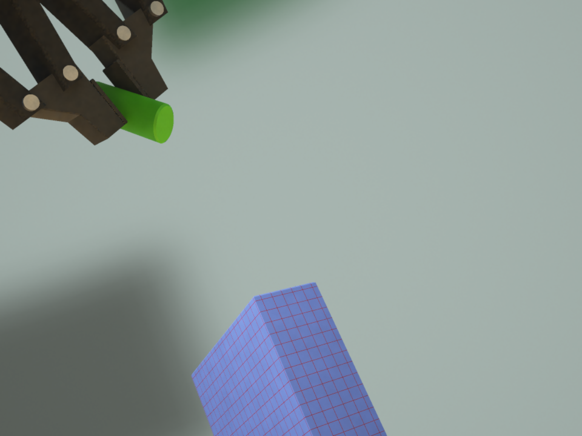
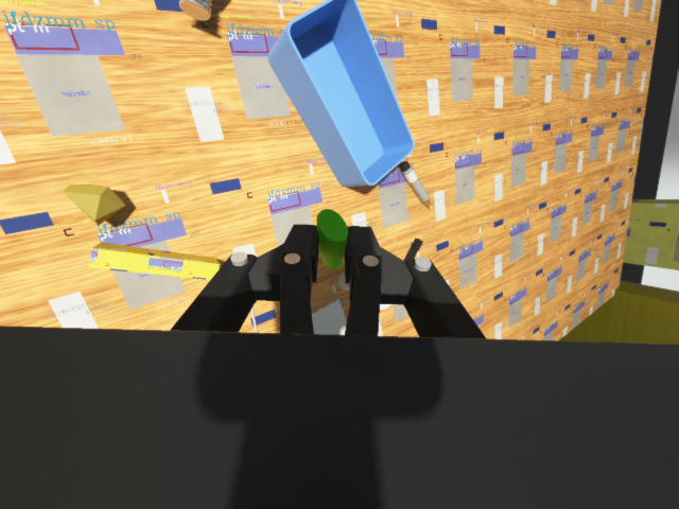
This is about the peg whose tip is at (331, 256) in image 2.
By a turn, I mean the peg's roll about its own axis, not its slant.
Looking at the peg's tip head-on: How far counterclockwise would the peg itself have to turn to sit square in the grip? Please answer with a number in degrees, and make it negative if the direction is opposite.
31
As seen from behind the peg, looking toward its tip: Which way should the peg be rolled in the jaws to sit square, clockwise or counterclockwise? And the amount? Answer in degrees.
Clockwise, 31°
